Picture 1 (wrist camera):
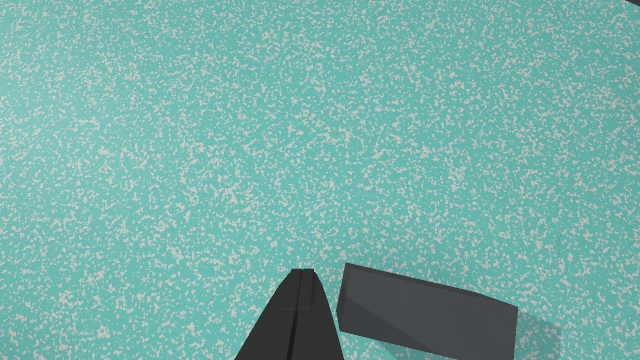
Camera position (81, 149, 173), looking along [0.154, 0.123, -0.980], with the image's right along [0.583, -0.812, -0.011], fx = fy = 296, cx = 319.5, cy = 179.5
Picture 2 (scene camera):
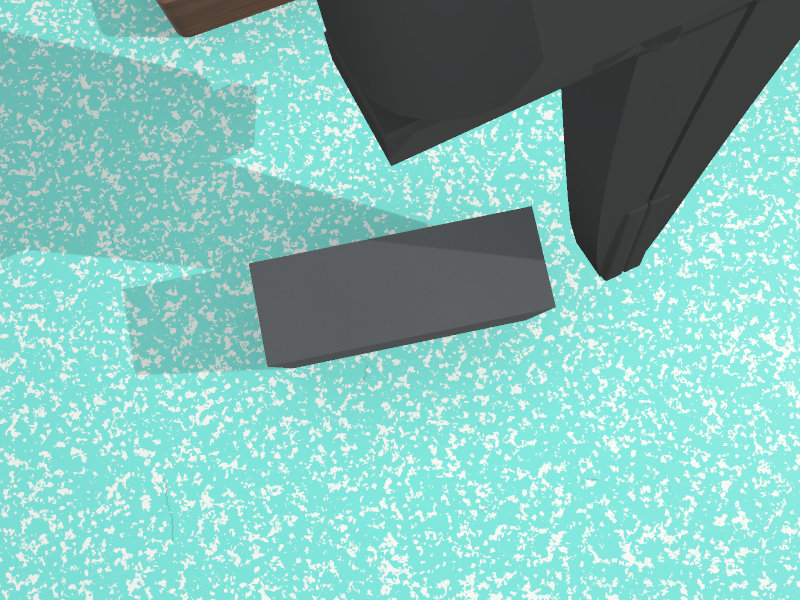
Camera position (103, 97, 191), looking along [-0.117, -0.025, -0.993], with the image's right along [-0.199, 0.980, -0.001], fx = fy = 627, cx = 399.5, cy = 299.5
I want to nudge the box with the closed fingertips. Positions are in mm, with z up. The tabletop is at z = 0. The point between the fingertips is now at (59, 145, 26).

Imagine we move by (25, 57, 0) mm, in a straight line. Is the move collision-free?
Yes

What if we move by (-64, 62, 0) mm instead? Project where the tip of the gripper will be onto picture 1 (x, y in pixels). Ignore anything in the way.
(115, 317)

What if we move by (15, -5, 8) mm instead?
(330, 264)

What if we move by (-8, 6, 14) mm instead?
(277, 294)

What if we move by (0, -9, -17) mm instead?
(319, 289)

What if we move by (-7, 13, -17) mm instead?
(278, 274)
